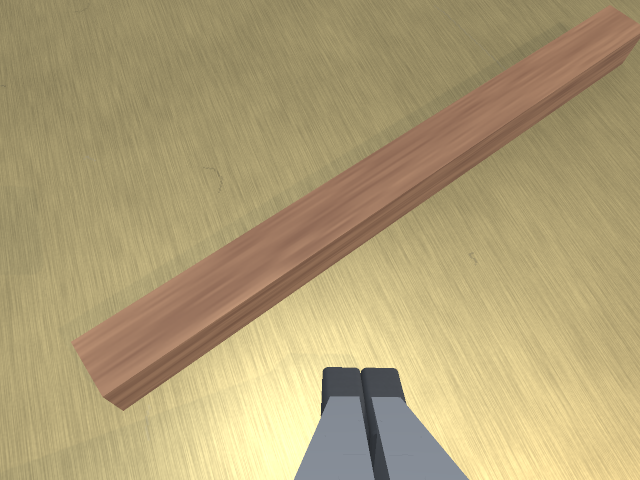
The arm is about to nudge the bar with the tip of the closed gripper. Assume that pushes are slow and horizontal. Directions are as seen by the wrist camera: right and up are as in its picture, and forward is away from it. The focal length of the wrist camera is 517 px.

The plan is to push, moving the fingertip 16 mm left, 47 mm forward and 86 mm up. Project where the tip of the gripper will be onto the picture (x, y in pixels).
[305, 114]

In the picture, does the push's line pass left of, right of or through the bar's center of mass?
Left of it

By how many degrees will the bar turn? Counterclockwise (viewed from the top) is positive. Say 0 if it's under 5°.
-30
